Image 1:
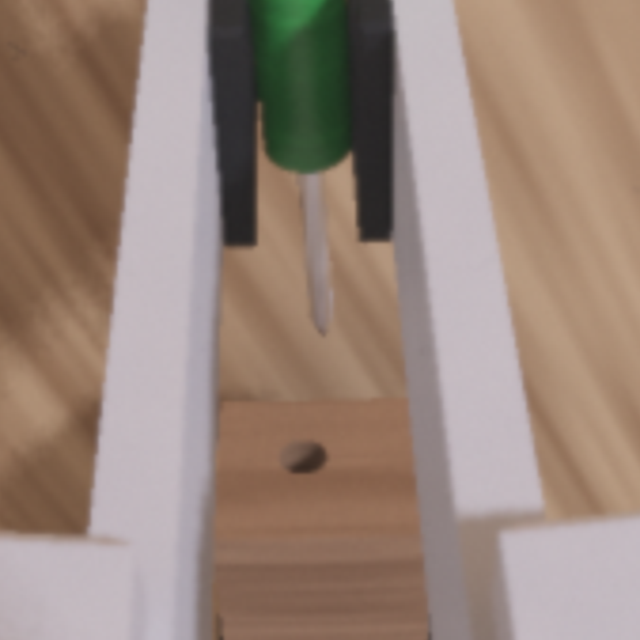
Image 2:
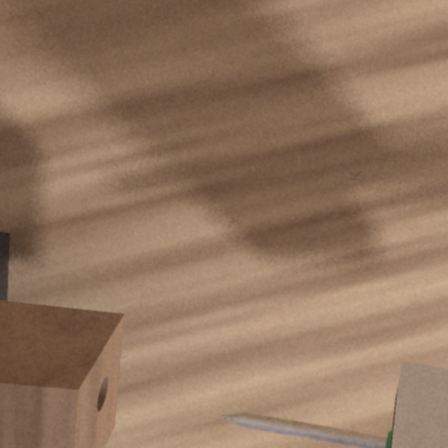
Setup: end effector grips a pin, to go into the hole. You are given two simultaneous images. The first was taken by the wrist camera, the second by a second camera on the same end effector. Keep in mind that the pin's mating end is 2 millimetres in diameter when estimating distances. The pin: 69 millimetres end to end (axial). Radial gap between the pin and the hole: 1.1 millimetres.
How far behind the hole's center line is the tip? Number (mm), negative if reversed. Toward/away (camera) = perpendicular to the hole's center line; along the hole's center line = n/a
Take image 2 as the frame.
1.5
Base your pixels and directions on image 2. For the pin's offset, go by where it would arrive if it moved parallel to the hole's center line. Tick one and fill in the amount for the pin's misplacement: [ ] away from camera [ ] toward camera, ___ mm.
Away from camera, 1.5 mm
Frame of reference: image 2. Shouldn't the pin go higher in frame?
Yes
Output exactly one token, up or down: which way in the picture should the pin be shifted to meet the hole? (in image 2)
up
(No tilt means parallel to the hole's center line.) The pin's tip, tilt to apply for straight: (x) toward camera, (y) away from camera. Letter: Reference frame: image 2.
x
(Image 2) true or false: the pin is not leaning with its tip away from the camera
false
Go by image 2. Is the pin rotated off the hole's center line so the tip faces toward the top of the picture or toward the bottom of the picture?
up
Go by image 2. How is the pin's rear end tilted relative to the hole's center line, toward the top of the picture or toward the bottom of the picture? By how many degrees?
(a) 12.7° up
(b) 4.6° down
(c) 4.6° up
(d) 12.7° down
b
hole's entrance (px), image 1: [303, 456]
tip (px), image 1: [323, 336]
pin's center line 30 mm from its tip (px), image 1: [303, 77]
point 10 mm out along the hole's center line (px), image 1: [300, 379]
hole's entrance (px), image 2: [102, 394]
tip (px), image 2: [222, 416]
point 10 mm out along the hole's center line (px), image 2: [184, 401]
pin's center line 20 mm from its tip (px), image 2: [371, 441]
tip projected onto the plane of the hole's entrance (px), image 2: [102, 405]
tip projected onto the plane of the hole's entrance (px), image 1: [326, 453]
